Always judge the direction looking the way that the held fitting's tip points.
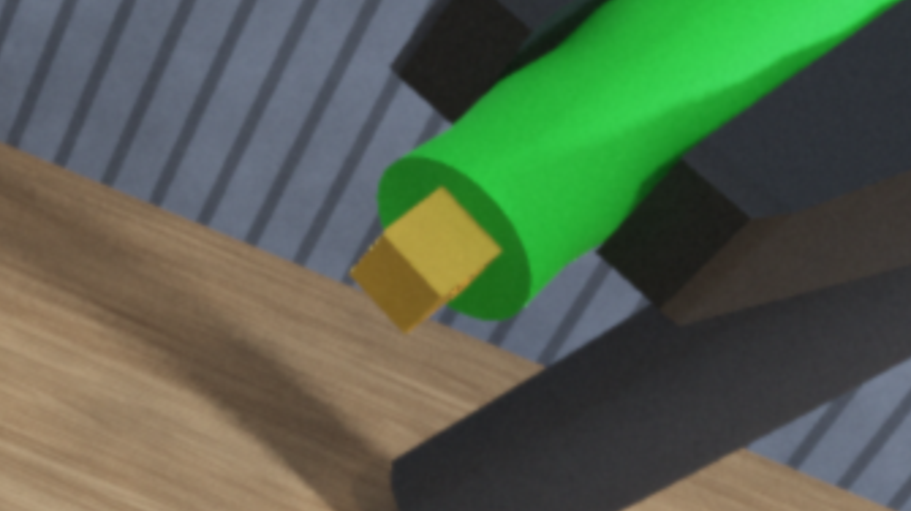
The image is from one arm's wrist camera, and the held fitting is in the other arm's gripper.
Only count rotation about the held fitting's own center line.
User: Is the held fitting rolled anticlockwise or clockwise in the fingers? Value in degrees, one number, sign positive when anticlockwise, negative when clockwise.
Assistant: 7
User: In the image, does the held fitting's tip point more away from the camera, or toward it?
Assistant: Toward
